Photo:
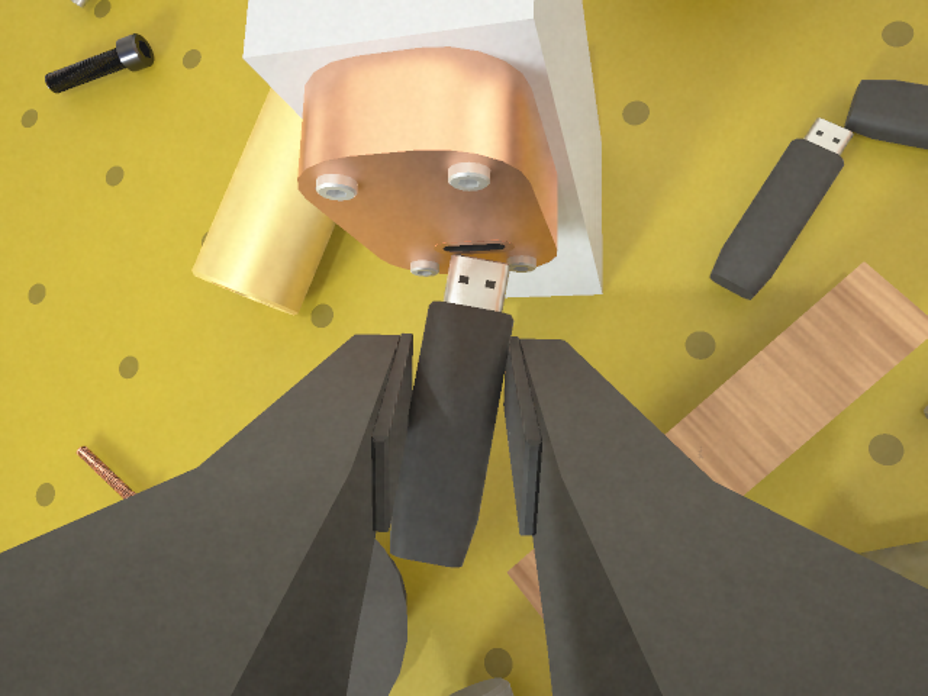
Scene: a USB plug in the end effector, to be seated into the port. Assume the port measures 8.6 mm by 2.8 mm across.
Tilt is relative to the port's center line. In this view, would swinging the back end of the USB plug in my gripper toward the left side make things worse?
Yes
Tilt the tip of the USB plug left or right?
Left
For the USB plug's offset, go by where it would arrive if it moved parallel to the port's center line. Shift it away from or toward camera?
Toward
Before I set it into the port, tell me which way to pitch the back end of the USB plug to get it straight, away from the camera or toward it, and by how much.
Toward the camera by 7°
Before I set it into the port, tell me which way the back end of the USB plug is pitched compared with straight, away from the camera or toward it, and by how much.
Away from the camera by 7°
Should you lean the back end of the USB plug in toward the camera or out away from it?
toward
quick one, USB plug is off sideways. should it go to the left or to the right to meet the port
to the left
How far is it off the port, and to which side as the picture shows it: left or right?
1.0 mm to the right
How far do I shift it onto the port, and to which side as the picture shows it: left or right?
1.0 mm to the left
